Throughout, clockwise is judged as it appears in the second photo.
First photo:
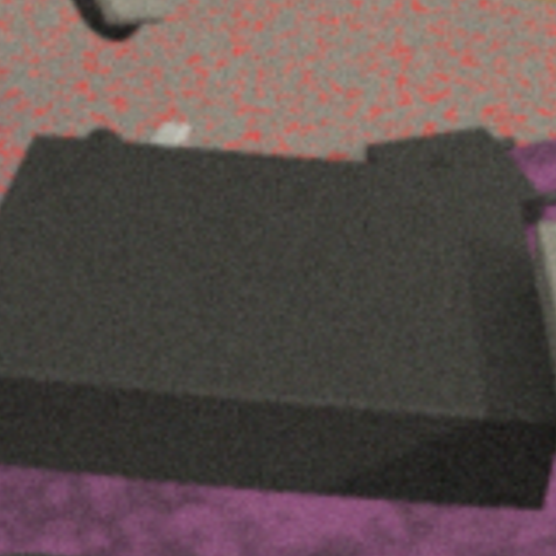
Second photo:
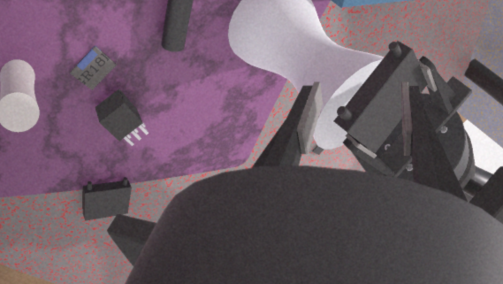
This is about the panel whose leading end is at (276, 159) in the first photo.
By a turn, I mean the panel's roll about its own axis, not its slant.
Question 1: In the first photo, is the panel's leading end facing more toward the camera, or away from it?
Away

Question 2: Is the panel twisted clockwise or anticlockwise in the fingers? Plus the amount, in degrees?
Anticlockwise, 6°

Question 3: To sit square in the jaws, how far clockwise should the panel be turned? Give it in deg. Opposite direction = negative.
6
